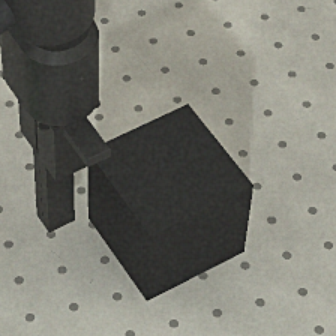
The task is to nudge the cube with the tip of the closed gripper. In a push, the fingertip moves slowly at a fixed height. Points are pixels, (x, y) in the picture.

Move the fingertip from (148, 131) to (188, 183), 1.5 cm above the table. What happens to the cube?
It slides, and turns clockwise by about 20° (seen from above).
